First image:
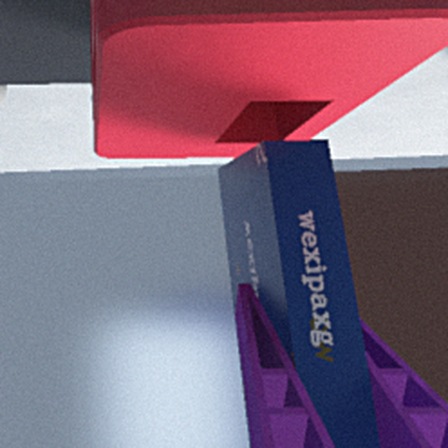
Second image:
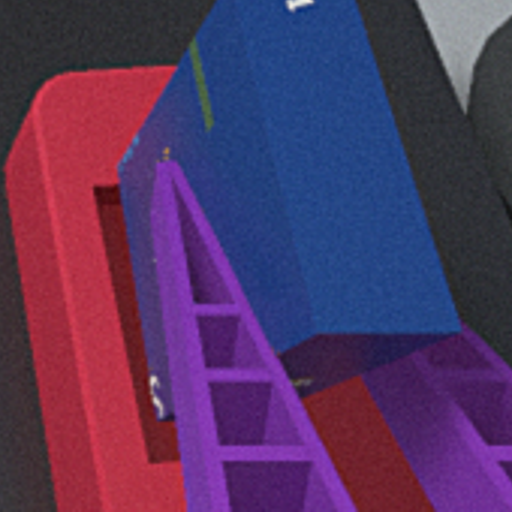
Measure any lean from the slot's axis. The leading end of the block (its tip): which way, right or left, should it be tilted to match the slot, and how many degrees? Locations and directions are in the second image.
Left, 2°
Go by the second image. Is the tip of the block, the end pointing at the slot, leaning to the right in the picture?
Yes
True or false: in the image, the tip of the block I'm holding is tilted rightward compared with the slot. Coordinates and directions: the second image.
True
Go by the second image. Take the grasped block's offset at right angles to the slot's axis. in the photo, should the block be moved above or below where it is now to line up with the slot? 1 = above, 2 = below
2
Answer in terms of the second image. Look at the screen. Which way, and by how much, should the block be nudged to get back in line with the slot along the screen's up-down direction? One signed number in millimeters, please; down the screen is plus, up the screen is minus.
+3 mm
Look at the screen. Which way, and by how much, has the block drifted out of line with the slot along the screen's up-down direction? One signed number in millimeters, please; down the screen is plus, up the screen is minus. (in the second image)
-3 mm
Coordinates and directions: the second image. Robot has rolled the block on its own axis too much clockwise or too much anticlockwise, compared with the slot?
clockwise
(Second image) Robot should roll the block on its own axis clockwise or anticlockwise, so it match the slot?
anticlockwise
